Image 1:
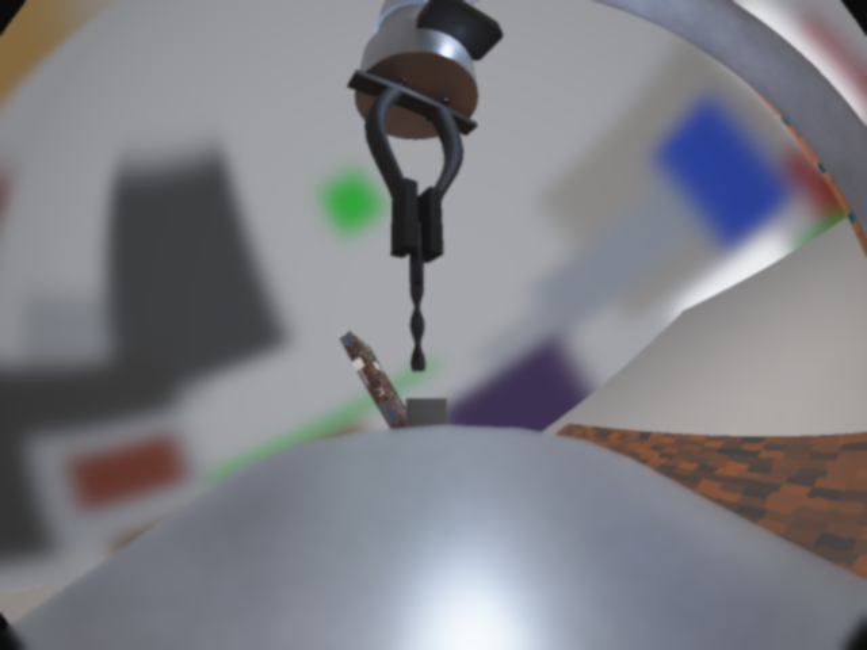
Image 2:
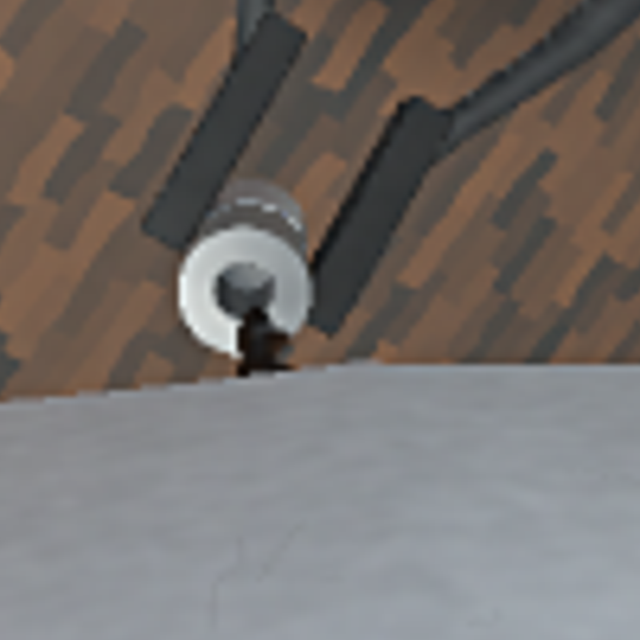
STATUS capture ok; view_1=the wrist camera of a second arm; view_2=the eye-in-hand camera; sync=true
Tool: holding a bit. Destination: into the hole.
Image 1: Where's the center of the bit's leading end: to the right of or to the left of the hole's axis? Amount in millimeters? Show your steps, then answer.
Leading end at (418, 371), hole at (426, 398)
Gap along the axis ≈ 12.6 mm
Pushed straight in, it lands at (418, 398)
Its miss has a component of 7.7 px to the left
Scale that way ≈ 2.15 px/mm
Offset = 7.7 / 2.15 = 3.6 mm
=> left, 3.6 mm
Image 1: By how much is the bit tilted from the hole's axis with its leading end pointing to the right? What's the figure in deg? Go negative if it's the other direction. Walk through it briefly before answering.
Leading end at (418, 371)
50 mm back along its center line: (416, 270)
If it were straight, that would be at (418, 271)
The difference has a component of 2.1 px to the left
At about 1.99 px/mm, that's 2.1 / 1.99 = 1.1 mm
Its back end leans asin(1.1 / 50) = 1° that way, so its leading end points to the right
=> 1
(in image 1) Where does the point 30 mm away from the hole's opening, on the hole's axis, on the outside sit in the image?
(425, 335)
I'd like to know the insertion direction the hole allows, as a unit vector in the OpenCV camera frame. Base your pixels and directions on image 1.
[0.01, 0.97, -0.22]
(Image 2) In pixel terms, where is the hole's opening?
(244, 292)
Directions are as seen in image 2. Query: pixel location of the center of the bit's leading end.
(262, 328)
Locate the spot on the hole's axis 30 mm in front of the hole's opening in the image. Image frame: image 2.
(237, 347)
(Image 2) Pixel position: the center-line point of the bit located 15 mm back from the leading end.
(265, 356)
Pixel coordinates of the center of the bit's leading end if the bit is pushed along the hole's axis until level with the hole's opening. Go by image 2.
(264, 306)
